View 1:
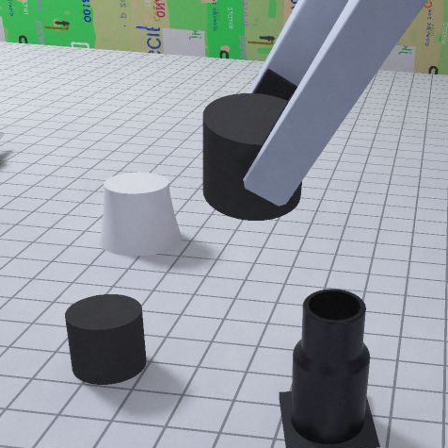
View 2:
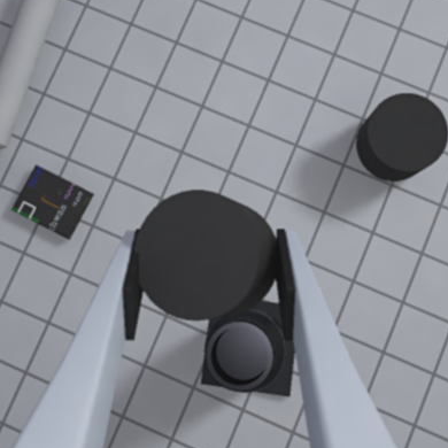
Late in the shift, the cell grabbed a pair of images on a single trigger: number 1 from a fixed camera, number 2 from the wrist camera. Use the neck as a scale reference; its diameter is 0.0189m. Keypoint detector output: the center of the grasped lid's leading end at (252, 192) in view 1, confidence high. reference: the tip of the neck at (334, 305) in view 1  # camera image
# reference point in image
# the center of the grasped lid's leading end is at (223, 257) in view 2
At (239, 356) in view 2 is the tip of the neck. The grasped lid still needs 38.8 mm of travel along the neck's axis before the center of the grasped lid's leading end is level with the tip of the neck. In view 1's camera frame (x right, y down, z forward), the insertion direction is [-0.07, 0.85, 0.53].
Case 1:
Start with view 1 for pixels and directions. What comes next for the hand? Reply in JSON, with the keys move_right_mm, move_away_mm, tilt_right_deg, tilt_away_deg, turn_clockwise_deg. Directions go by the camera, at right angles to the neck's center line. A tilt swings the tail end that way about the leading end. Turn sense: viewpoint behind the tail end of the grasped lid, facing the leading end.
{"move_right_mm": 23.8, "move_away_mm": 6.0, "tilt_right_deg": -3, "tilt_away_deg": 8, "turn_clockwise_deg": 0}
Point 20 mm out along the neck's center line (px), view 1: (338, 246)
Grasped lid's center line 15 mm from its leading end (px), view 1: (254, 143)
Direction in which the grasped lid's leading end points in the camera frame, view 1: [-0.13, 0.76, 0.64]
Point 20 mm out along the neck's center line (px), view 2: (232, 362)
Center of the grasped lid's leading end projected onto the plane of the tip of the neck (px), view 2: (237, 265)
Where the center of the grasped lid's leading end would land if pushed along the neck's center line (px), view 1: (253, 314)
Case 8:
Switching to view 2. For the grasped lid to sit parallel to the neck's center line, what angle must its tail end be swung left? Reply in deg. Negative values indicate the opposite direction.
-9
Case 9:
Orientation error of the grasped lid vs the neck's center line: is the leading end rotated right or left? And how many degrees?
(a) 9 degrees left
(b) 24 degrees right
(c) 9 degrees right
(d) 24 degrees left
c
